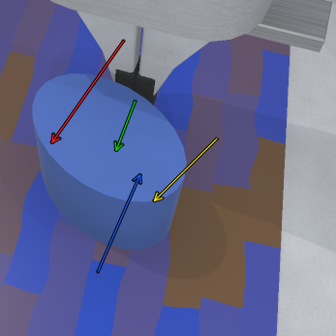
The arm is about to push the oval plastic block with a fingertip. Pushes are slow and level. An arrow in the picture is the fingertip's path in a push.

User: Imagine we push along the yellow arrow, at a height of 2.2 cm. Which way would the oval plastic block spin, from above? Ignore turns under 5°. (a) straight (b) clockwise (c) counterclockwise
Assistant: b
